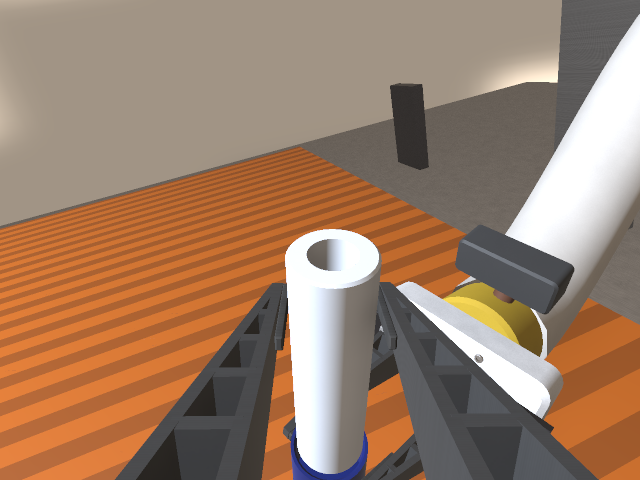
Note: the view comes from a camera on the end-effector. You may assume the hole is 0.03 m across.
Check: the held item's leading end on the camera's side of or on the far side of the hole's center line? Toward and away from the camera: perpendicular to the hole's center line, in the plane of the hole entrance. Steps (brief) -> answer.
Tip at (329,439), hole at (329,443)
Gap along the axis ≈ 7.0 mm
Pushed straight in, it lands at (329,448)
Its miss has a component of 4.9 px towards the camera
Scale that way ≈ 2.22 px/mm
Offset = 4.9 / 2.22 = 2.2 mm
So: Camera's side

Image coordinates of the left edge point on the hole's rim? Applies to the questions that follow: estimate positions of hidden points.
(295,442)

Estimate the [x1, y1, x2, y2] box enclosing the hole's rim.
[295, 412, 362, 478]

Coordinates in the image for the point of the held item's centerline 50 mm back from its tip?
(331,365)

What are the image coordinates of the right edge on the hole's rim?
(362,444)

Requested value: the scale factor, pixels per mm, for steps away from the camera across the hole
2.2

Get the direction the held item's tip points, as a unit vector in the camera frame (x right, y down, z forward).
[0.01, 0.82, 0.57]

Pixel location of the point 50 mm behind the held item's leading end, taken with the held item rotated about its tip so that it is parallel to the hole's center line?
(331,365)

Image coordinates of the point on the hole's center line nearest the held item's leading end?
(329,434)

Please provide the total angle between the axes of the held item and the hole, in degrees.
0°
